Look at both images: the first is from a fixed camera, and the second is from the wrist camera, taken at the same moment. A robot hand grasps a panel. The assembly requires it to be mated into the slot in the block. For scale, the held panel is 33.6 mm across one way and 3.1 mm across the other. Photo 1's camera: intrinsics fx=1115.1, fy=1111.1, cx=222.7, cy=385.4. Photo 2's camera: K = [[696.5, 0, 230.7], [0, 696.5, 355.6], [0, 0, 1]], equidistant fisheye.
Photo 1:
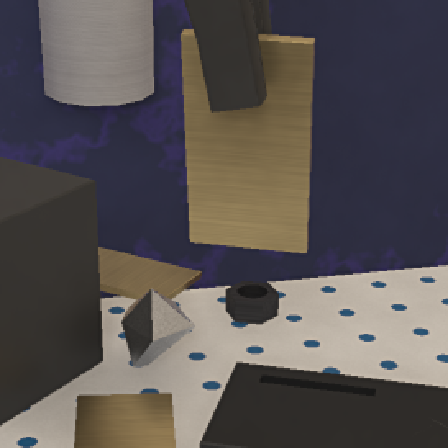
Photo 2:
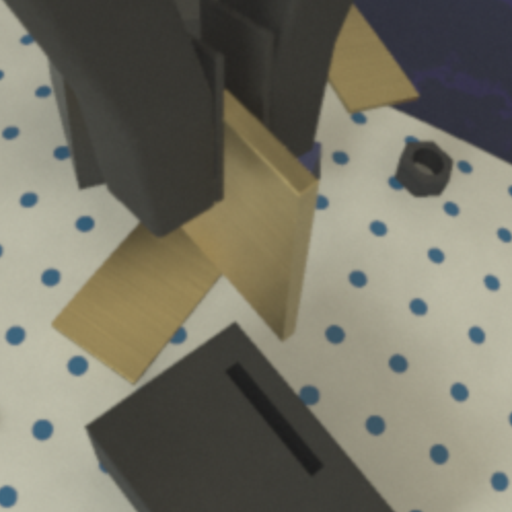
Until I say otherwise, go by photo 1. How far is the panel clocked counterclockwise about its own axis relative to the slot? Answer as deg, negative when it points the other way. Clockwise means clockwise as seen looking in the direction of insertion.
0.6
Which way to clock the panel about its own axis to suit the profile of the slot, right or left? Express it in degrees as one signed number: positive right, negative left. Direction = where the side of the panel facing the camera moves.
-0.6
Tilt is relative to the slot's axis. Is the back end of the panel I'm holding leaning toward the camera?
Yes.
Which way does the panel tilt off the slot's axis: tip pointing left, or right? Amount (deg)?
Right, 1.2°
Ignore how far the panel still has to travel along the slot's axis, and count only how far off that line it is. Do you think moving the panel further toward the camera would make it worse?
No
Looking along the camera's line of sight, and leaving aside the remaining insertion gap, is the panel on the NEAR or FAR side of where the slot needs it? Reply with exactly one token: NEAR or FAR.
FAR
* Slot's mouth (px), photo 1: (317, 385)
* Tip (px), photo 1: (248, 245)
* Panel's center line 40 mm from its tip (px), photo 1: (247, 116)
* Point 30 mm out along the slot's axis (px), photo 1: (323, 295)
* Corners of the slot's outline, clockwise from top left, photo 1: (262, 374), (376, 388), (374, 396), (259, 381)
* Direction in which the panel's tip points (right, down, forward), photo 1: [0.02, 0.76, 0.65]
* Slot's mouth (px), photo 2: (274, 418)
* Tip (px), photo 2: (234, 276)
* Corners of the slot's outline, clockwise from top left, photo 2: (224, 371), (238, 361), (324, 466), (311, 477)
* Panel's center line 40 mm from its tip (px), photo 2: (225, 181)
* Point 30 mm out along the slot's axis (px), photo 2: (296, 379)
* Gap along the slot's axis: 43.7 mm
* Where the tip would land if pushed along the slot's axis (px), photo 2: (217, 354)
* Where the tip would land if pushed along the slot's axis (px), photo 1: (244, 378)
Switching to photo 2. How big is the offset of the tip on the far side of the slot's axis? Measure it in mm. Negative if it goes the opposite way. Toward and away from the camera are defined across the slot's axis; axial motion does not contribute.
10.9
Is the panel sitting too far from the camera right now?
Yes
